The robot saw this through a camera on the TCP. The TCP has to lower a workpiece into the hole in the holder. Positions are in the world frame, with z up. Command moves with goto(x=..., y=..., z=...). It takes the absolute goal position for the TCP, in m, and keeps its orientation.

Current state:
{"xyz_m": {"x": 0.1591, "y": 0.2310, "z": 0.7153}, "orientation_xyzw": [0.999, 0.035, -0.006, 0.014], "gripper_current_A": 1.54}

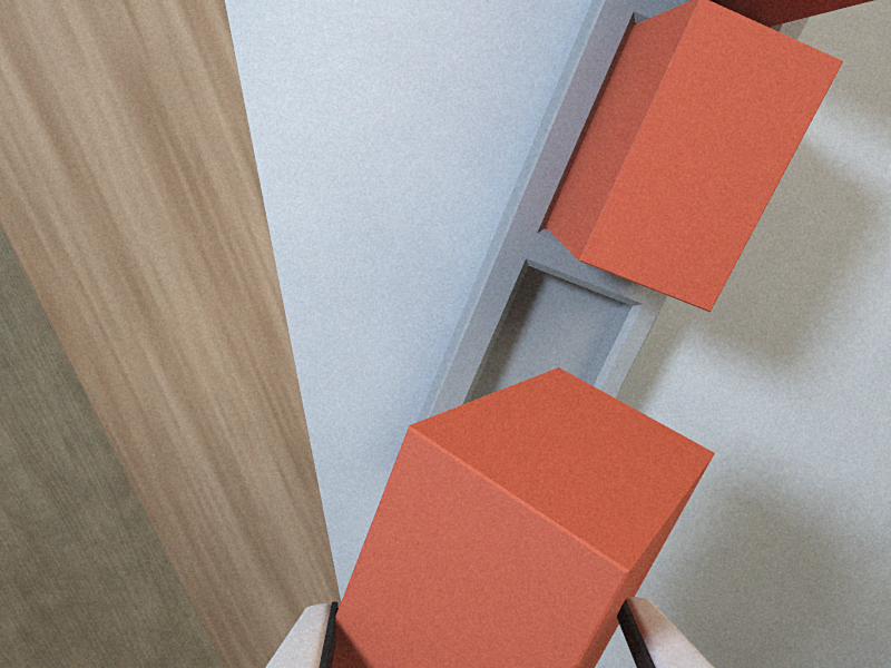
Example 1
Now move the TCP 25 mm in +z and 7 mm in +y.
goto(x=0.1591, y=0.2380, z=0.7403)
